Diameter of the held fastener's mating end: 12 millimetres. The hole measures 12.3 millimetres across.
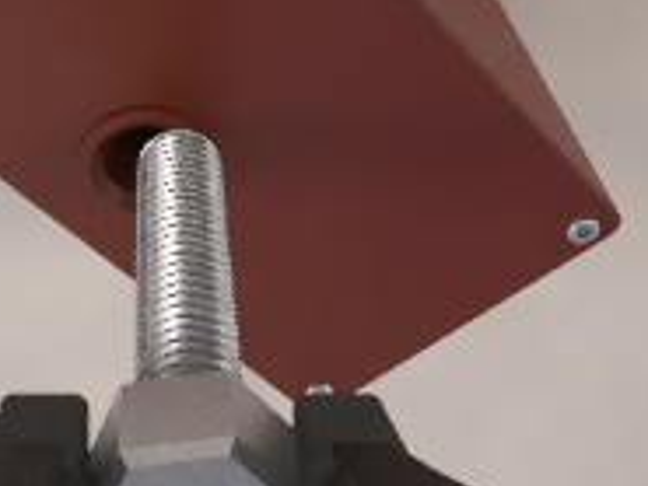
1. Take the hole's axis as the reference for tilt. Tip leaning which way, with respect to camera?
Away from the camera.
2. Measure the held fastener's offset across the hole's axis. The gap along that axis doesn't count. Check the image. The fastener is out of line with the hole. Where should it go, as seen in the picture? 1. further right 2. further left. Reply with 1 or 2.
2
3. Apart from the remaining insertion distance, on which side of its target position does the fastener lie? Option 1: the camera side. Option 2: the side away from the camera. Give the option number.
1
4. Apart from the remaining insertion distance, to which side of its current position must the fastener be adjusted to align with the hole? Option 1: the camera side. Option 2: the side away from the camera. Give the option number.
2
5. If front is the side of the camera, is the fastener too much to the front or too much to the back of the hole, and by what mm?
Too much to the front, 2.0 mm.
